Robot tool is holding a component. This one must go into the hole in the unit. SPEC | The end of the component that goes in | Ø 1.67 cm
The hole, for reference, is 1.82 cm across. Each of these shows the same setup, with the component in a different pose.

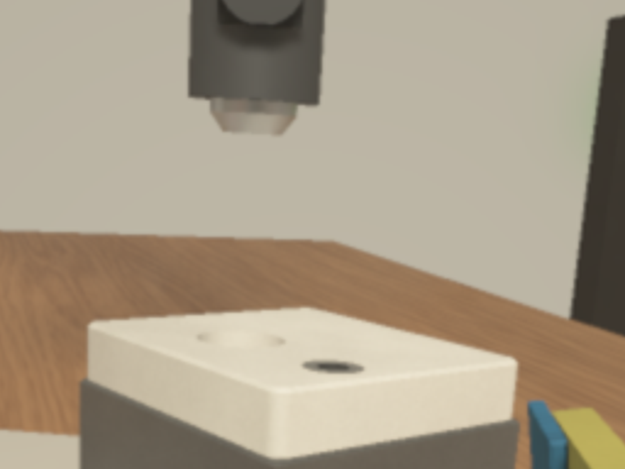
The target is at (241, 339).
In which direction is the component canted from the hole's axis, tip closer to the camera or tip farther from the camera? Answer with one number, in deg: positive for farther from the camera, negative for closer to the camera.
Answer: 0
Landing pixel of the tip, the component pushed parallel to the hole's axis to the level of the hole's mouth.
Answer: (243, 341)
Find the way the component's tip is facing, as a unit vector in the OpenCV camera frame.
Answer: [-0.06, 0.96, 0.27]

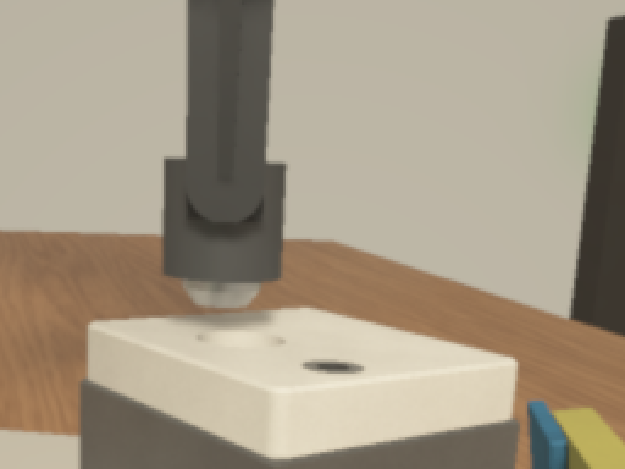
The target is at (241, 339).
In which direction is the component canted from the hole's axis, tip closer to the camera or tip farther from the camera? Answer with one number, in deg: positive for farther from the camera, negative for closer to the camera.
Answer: -1
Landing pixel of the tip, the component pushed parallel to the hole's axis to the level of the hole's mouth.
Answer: (220, 328)
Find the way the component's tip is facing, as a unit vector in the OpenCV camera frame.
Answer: [-0.05, 0.96, 0.26]

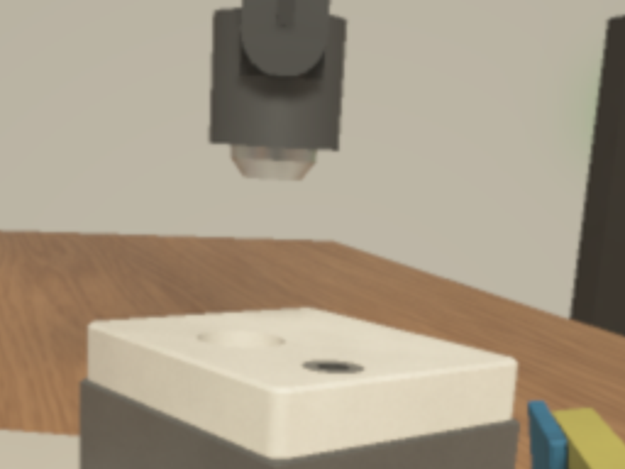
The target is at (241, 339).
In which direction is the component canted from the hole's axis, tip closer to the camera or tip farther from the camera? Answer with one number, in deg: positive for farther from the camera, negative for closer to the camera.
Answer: 0
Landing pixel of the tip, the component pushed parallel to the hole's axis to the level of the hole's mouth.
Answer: (264, 342)
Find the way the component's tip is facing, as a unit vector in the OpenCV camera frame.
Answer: [-0.06, 0.96, 0.27]

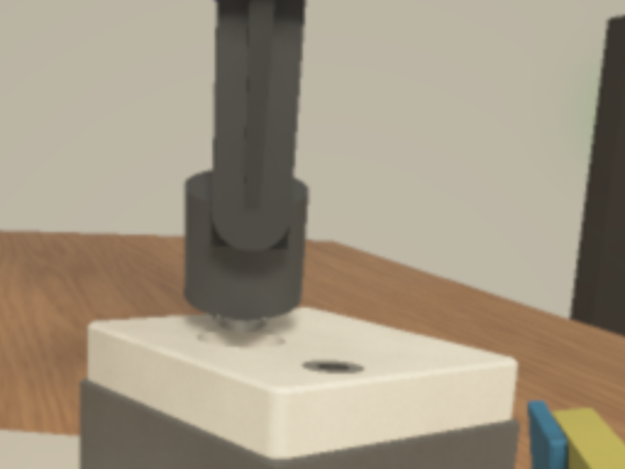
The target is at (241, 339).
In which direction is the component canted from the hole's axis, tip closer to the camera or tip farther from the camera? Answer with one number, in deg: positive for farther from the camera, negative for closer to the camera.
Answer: 16
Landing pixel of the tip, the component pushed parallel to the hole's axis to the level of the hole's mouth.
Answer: (241, 327)
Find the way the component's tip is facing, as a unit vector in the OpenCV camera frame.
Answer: [-0.06, 0.85, 0.52]

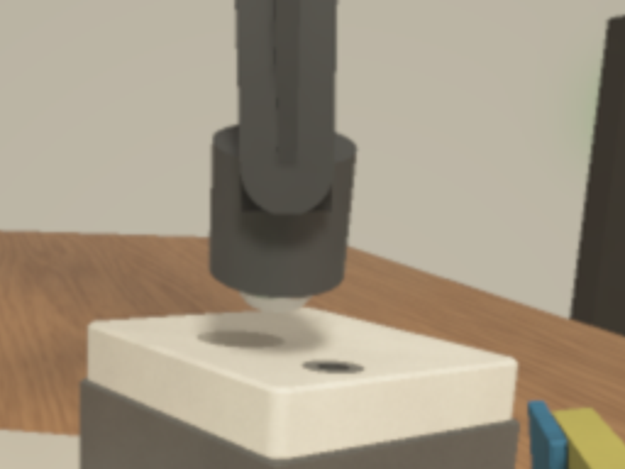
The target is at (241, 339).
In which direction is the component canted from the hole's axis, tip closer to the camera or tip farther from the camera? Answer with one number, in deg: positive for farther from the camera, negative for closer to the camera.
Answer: 16
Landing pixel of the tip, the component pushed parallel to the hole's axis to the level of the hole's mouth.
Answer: (271, 356)
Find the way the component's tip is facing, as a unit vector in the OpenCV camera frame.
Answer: [-0.07, 0.85, 0.53]

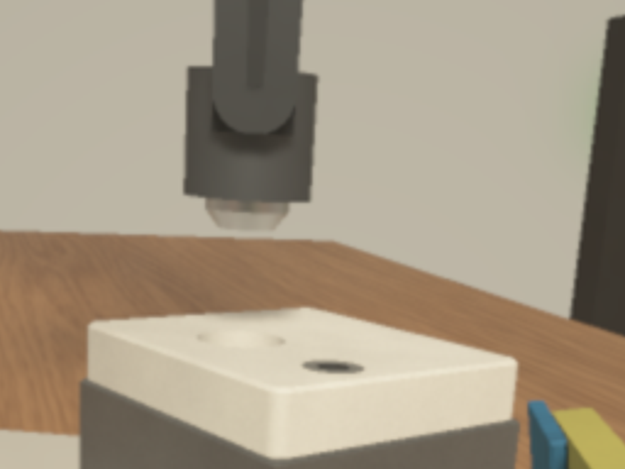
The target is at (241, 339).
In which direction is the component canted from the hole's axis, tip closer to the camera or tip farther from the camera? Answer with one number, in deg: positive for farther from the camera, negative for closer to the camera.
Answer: 0
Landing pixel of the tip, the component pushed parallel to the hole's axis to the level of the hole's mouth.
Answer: (241, 339)
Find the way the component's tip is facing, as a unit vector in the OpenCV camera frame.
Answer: [-0.06, 0.96, 0.27]

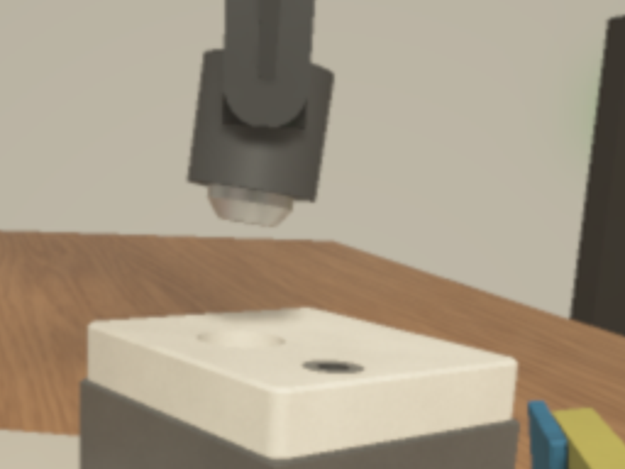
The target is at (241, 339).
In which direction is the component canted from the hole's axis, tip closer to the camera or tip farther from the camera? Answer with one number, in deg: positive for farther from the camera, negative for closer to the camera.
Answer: -6
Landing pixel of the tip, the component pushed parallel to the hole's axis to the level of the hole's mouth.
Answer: (241, 343)
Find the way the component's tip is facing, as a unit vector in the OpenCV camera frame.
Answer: [-0.15, 0.97, 0.17]

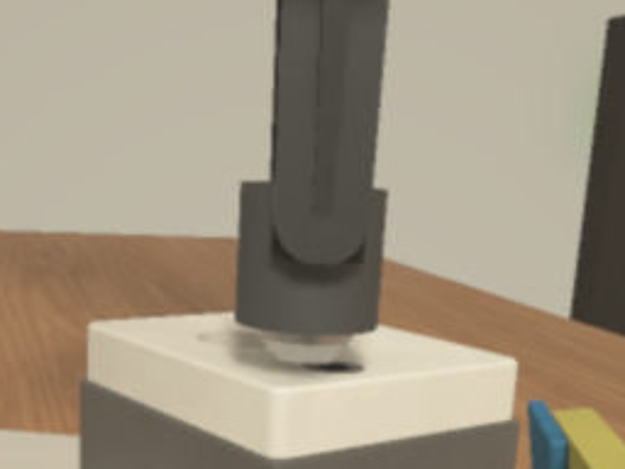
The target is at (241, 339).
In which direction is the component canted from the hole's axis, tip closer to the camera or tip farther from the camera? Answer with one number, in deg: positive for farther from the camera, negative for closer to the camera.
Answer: -1
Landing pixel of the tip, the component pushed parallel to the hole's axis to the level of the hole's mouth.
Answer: (303, 373)
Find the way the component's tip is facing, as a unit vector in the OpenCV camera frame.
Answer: [-0.06, 0.96, 0.26]
